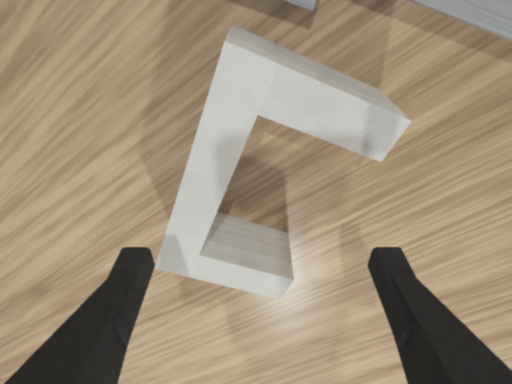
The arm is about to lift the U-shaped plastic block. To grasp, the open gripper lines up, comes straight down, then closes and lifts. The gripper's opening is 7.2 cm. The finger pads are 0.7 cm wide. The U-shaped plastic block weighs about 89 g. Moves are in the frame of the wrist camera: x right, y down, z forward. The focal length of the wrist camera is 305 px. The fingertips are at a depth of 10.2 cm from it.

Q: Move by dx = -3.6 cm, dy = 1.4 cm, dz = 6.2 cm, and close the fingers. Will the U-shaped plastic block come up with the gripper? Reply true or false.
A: false

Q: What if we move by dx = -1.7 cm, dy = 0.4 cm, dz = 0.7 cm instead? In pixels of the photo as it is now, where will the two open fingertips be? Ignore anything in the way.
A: (111, 262) and (313, 262)

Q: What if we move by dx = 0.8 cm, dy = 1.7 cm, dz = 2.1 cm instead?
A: (189, 287) and (368, 287)

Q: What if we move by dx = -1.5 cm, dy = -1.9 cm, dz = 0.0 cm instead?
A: (109, 200) and (325, 200)

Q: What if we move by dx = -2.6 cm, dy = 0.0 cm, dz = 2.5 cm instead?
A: (111, 243) and (284, 243)
